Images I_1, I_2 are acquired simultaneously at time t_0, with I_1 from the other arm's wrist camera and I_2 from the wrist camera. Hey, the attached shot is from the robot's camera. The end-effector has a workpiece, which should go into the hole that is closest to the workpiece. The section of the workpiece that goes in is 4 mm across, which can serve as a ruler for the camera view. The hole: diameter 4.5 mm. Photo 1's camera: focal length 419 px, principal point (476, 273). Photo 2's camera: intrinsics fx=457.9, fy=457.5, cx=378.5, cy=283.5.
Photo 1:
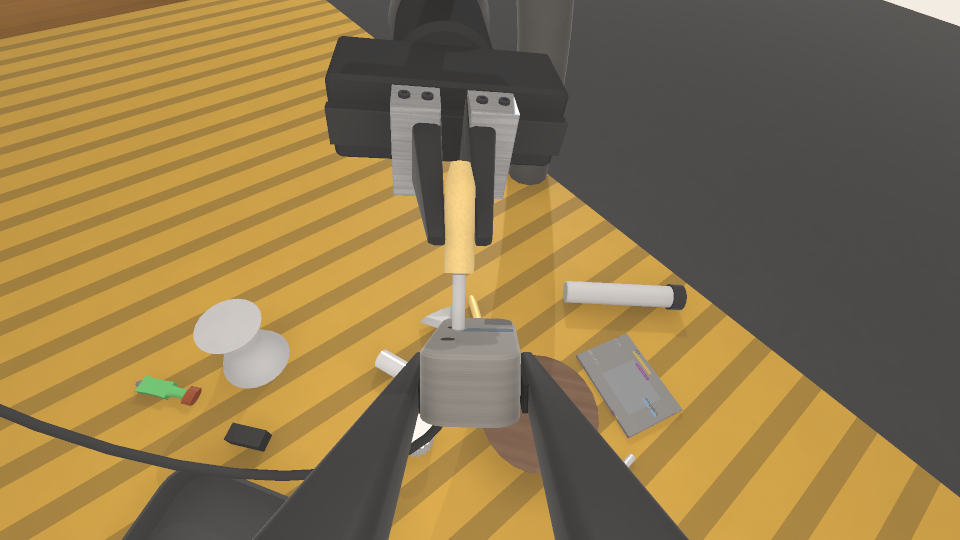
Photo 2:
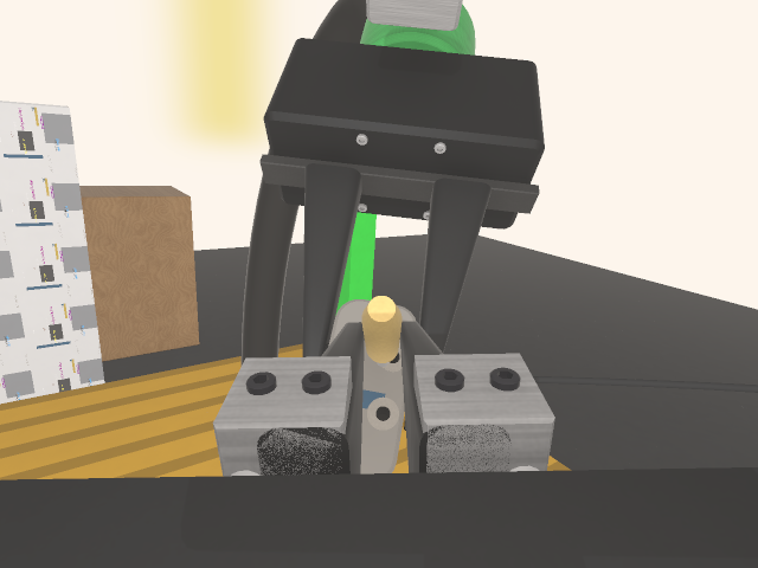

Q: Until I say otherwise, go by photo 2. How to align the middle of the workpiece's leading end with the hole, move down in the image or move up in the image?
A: Up
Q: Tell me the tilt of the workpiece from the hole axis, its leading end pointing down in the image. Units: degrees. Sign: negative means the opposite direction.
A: -1
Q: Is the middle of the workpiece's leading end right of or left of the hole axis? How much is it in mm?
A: 3.4 mm left
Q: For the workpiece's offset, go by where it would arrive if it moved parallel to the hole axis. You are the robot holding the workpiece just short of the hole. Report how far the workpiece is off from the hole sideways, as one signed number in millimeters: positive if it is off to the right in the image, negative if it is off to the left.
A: -3.4 mm
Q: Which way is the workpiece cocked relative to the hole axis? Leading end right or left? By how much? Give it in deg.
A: 1° right
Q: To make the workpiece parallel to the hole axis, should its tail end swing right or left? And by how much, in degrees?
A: 1° right
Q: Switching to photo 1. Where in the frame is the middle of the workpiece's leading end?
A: (458, 330)
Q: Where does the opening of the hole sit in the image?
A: (447, 339)
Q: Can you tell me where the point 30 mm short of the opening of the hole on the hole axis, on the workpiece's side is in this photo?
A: (448, 240)
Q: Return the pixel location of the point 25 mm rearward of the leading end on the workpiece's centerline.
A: (459, 250)
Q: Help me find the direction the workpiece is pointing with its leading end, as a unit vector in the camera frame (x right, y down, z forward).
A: [-0.01, 1.00, 0.04]
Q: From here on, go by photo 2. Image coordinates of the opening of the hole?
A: (393, 356)
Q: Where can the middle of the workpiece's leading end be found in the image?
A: (382, 361)
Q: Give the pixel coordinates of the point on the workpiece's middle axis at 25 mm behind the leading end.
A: (382, 340)
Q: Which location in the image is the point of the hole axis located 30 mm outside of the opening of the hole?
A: (396, 328)
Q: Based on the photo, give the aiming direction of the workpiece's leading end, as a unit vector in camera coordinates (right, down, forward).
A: [0.01, 0.38, 0.93]
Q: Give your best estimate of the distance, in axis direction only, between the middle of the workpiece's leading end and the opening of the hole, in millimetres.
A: 2.2
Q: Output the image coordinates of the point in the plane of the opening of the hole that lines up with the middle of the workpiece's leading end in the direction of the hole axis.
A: (382, 362)
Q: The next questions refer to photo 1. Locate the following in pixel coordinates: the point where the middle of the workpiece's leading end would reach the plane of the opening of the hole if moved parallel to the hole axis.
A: (458, 337)
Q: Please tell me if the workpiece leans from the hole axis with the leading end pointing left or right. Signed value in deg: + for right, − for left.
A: 0
